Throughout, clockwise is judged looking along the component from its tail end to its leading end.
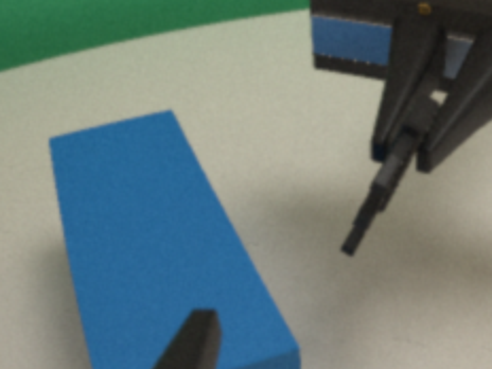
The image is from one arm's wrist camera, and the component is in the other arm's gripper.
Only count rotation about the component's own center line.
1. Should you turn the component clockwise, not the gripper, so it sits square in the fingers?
Yes
